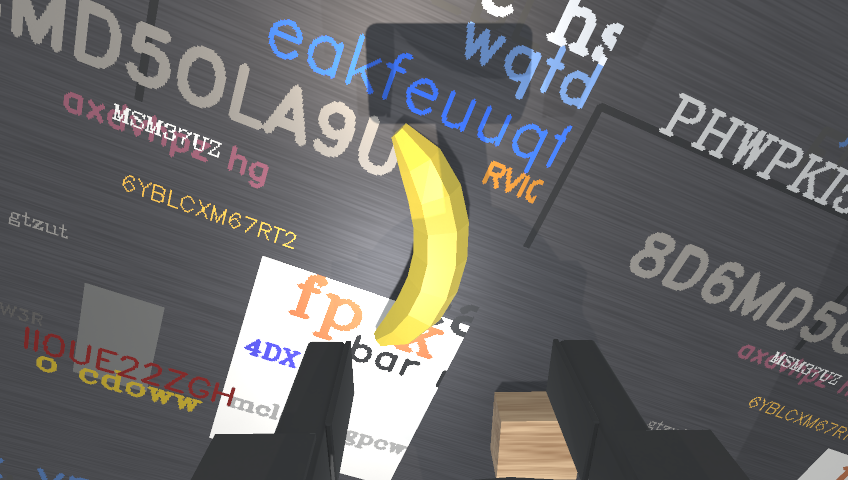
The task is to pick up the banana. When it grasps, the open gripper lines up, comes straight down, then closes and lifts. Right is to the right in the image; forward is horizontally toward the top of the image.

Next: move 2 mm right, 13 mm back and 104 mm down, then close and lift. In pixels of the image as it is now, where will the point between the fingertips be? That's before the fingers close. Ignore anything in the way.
(439, 258)

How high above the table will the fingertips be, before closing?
4 mm

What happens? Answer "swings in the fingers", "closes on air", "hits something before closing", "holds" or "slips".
holds
